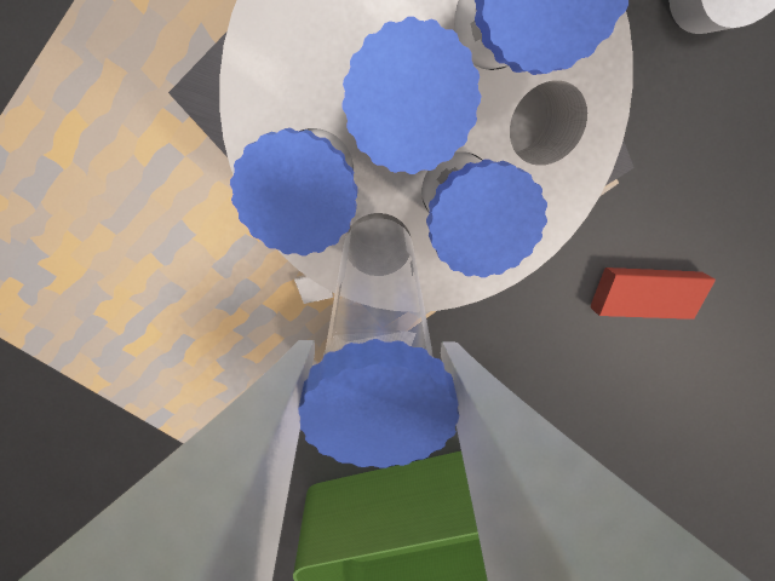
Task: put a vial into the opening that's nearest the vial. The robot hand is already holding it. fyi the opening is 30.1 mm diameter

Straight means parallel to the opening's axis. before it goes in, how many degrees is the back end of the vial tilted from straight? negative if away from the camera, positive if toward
-5.2°

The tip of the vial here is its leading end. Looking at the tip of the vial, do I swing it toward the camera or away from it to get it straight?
Away

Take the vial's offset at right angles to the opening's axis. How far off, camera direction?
2.9 mm too close to the camera.

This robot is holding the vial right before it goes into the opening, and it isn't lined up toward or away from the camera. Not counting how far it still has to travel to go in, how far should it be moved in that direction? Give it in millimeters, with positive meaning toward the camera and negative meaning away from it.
-2.9 mm
